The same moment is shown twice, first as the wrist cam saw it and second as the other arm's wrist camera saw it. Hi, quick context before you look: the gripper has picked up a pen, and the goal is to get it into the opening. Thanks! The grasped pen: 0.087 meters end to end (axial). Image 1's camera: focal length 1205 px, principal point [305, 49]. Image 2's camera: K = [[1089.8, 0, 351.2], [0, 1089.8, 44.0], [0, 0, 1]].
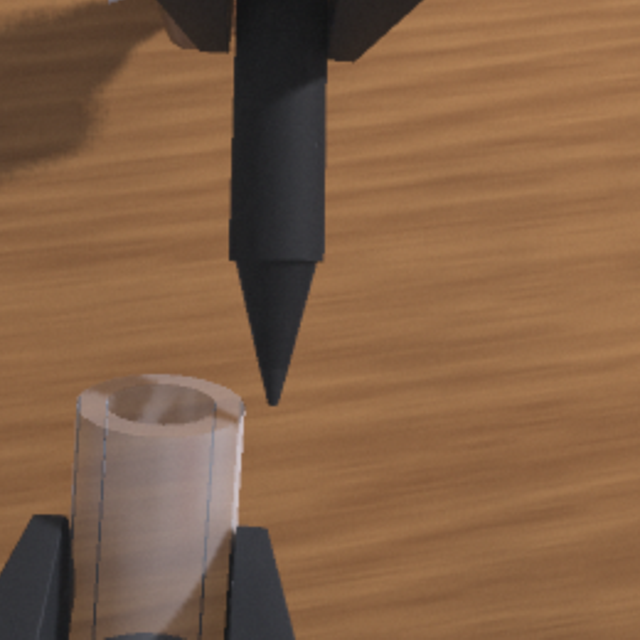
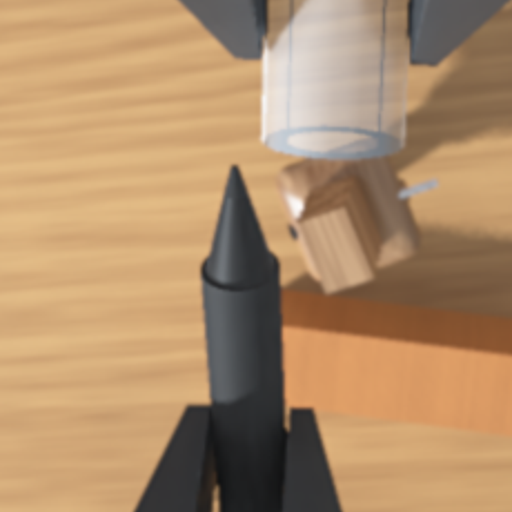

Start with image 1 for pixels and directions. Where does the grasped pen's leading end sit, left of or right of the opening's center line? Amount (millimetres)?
12 mm right
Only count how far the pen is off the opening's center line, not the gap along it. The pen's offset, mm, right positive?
12 mm
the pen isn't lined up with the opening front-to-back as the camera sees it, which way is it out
forward, toward the camera
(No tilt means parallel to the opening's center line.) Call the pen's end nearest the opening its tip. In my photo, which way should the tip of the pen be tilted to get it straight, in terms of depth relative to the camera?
Away from the camera
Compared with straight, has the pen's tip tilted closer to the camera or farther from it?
Closer to the camera.
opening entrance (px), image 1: [161, 403]
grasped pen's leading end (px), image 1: [273, 405]
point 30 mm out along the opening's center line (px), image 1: [178, 124]
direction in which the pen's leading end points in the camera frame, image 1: [-0.02, 0.98, -0.20]
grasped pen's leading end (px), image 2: [234, 166]
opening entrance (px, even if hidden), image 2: [333, 141]
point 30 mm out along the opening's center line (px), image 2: [324, 369]
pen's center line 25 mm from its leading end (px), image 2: [244, 333]
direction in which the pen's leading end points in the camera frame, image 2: [-0.01, -0.91, -0.41]
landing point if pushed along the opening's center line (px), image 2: [235, 147]
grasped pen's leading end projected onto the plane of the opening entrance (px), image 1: [271, 428]
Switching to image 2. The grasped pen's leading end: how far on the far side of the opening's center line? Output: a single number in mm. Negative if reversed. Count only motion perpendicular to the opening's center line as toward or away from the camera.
-4
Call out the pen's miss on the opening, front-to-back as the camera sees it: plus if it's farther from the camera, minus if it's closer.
-4 mm
